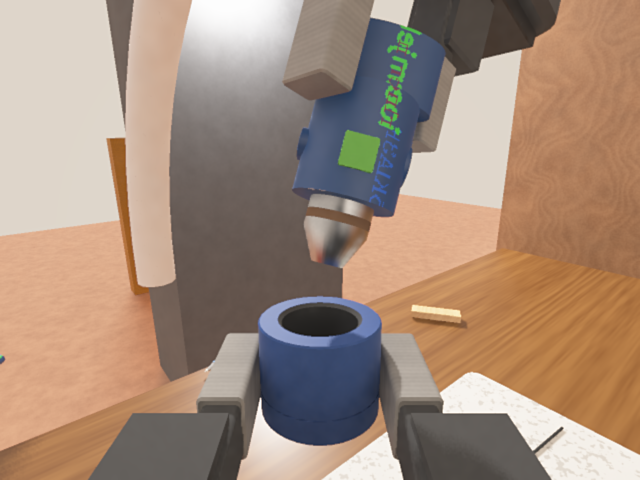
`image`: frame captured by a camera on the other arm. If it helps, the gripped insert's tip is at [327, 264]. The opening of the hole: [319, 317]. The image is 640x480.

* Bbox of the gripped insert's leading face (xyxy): [311, 260, 342, 268]
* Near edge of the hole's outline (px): [319, 335]
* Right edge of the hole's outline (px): [358, 317]
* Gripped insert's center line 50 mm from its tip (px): [373, 80]
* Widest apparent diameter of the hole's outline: 77 px
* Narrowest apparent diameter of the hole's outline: 32 px
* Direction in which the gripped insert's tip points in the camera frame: [-0.25, 0.97, -0.04]
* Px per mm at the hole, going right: 4.0
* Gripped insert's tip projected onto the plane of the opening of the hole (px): [326, 307]
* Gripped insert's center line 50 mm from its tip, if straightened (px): [327, 55]

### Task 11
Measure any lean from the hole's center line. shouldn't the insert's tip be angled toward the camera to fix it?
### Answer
no

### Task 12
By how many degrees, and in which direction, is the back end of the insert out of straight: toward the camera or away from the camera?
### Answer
14.0°, away from the camera

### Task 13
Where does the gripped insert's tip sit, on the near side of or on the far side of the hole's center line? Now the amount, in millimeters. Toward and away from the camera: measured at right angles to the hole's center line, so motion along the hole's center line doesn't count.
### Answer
Far side, 6.7 mm

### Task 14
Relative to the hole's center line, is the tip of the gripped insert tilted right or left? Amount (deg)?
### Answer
Left, 14.2°
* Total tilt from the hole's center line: 19.9°
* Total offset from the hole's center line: 6.9 mm
